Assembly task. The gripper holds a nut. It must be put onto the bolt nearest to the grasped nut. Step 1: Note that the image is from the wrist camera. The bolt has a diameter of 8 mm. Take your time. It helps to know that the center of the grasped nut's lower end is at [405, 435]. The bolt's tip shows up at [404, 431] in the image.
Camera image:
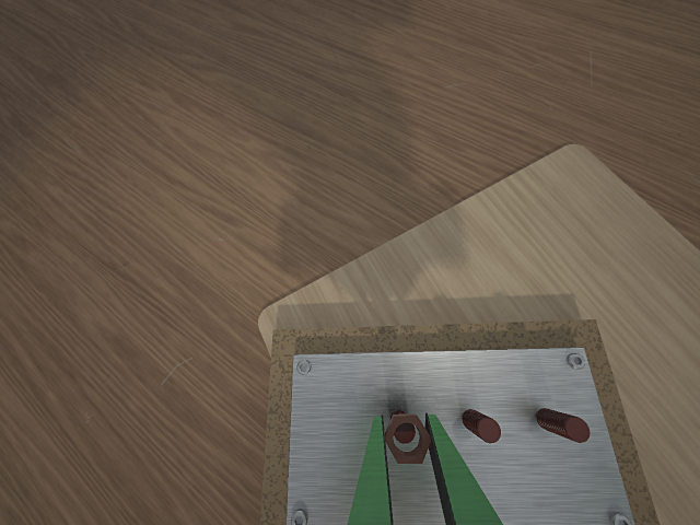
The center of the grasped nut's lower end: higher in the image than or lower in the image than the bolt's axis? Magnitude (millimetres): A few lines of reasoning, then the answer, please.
Leading end at [405, 435], bolt at [404, 431]
Gap along the axis ≈ 3.7 mm
Pushed straight on, it lands at [404, 433]
Its miss has a component of 2.0 px toward the bottom of the picture
Scale that way ≈ 3.3 px/mm
Offset = 2.0 / 3.3 = 0.6 mm
Final answer: 0.6 mm lower

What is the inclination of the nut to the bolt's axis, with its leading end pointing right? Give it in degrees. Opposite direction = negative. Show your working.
Leading end at [405, 435]
10 mm back along its center line: [409, 440]
If it were straight, that would be at [409, 444]
The difference has a component of 0.0 px left
At about 3.36 px/mm, that's 0.0 / 3.36 = 0.0 mm
Its tail end leans asin(0.0 / 10) = 0° that way
Final answer: 0

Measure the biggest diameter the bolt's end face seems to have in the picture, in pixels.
25

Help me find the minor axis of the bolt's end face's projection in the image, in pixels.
22

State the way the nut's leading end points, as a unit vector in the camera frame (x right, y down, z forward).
[0.08, 0.41, 0.91]

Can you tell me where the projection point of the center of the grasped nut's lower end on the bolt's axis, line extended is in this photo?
[405, 433]

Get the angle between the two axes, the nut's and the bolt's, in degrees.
5
